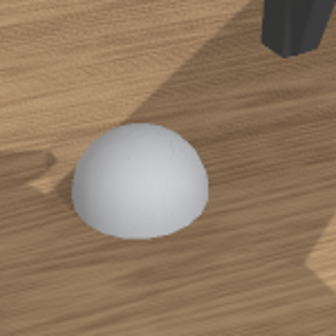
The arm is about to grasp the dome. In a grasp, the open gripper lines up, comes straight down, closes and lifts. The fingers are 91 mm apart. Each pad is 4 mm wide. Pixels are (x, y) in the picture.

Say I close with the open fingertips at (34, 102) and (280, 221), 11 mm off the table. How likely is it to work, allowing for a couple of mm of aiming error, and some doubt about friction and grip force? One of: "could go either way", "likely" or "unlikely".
could go either way
